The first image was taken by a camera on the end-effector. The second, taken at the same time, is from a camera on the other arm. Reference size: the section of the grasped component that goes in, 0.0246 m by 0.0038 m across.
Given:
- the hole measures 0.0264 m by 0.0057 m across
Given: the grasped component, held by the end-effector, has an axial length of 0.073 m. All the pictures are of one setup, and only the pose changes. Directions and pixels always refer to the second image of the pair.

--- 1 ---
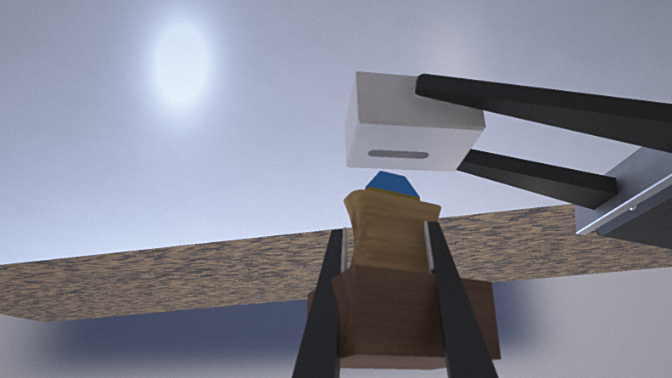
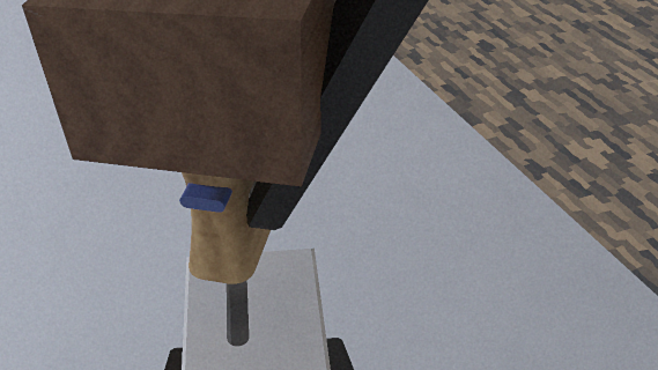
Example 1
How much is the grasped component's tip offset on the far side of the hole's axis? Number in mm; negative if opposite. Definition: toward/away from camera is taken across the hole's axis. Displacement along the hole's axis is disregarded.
4.0
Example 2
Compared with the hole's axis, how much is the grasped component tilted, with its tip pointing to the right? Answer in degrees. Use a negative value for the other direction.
0
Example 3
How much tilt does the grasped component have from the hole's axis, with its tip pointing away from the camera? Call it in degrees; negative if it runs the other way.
-2

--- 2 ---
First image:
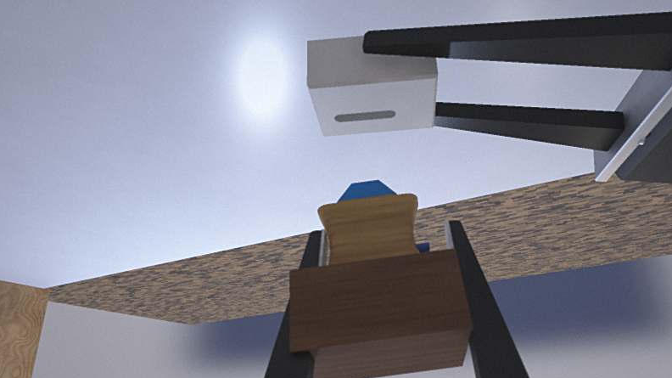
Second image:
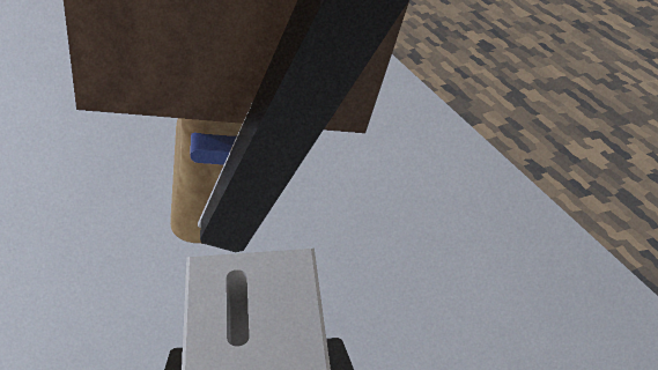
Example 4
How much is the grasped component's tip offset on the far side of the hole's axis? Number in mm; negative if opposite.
2.2
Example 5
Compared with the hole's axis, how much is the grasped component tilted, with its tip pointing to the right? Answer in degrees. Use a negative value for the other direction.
-10
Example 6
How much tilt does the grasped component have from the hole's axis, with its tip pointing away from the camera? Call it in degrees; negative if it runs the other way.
5

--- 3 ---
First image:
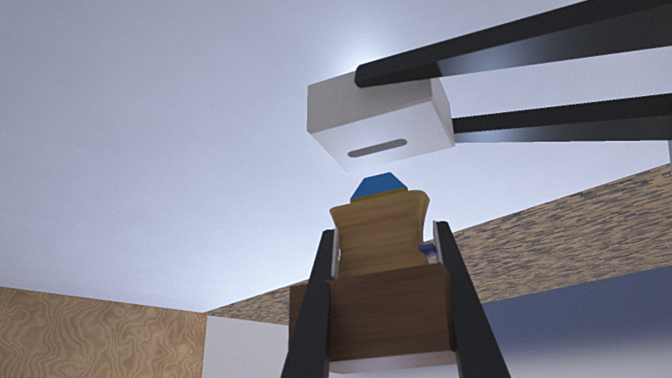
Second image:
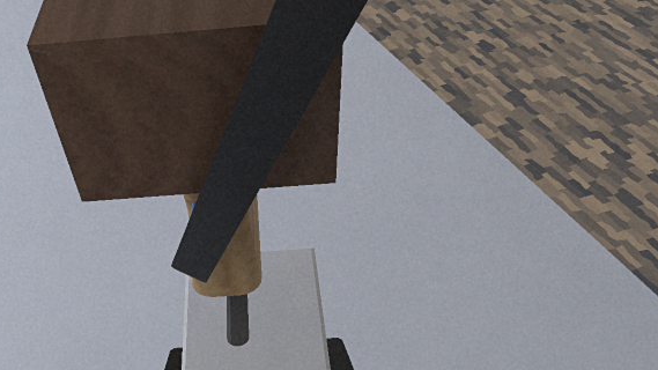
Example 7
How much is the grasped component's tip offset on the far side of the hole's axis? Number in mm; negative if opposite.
0.6
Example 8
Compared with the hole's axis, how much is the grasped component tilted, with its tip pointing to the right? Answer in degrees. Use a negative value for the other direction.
0
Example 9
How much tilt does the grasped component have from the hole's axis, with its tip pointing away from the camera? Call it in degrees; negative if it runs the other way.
0

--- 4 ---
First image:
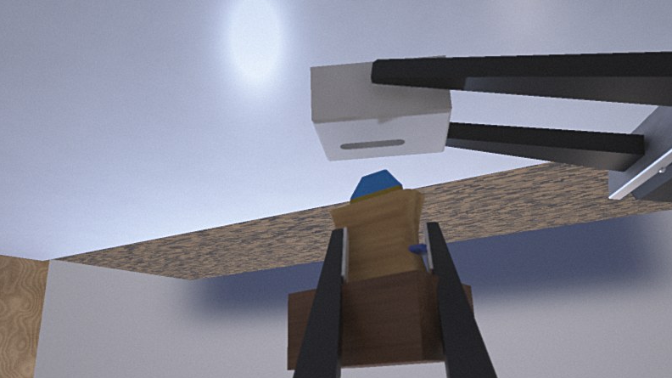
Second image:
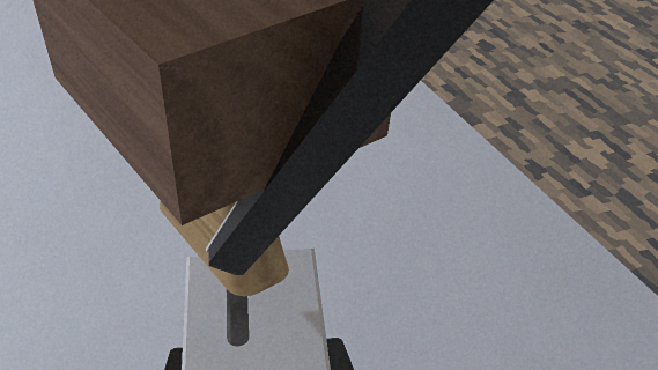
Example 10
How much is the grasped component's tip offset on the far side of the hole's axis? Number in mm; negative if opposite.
0.3
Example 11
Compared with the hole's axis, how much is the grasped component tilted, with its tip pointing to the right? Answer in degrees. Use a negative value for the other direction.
-2
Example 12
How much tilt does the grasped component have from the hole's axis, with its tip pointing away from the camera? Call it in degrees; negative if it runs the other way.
0

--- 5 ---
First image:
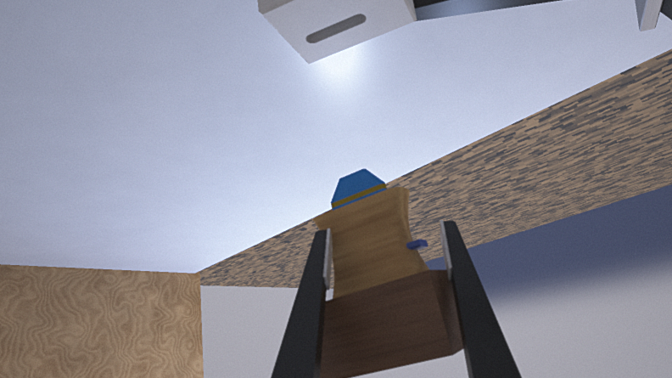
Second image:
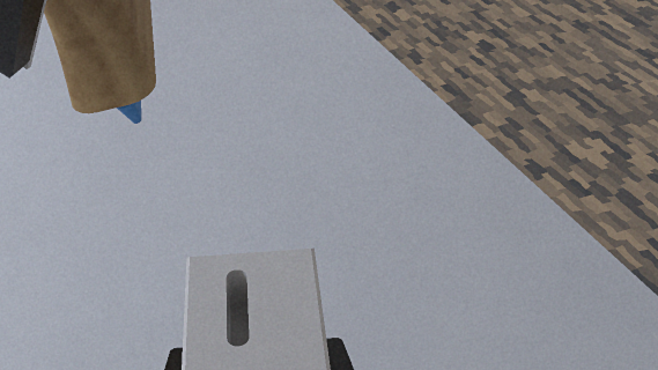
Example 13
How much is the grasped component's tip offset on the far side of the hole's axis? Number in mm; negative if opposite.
10.2
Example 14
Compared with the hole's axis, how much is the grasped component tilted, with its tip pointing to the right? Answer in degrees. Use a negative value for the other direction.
7
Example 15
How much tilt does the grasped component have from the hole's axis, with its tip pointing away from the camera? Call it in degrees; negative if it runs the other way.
3
